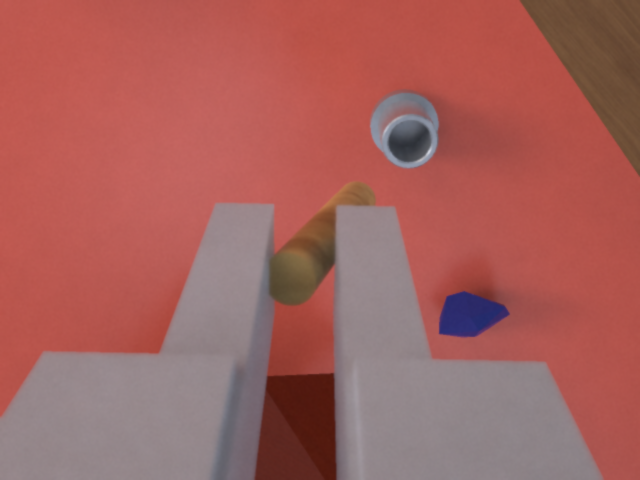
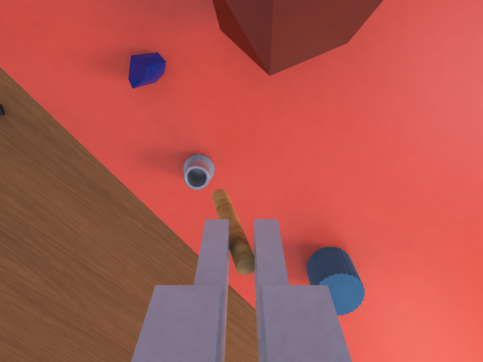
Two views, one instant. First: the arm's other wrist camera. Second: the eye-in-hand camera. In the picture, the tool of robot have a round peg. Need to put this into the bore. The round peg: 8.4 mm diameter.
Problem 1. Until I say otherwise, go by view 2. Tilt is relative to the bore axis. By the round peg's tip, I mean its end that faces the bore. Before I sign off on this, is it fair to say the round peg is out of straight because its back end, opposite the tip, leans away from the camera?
Yes
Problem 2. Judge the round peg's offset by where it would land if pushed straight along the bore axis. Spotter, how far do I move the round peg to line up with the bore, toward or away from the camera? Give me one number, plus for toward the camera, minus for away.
-6 mm
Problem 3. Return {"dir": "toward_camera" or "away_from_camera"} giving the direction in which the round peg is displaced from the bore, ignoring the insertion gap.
{"dir": "toward_camera"}
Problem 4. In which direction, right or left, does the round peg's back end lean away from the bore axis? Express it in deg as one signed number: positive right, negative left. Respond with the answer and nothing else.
+15
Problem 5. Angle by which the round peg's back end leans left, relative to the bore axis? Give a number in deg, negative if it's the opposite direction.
-15
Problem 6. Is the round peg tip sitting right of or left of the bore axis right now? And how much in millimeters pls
right, 14 mm
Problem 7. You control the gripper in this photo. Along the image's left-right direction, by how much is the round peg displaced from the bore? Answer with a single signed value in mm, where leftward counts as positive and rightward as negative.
-14 mm
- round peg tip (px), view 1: (356, 200)
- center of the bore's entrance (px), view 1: (410, 142)
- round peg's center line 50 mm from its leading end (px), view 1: (294, 273)
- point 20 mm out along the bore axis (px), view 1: (419, 168)
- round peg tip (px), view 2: (220, 196)
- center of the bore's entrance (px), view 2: (196, 178)
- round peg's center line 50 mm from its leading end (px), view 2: (244, 261)
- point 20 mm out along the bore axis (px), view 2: (192, 191)
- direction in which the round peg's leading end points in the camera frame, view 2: [-0.24, -0.48, 0.84]
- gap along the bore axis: 33 mm
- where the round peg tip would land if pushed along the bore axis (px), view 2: (222, 173)
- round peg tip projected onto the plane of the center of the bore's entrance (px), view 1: (351, 151)
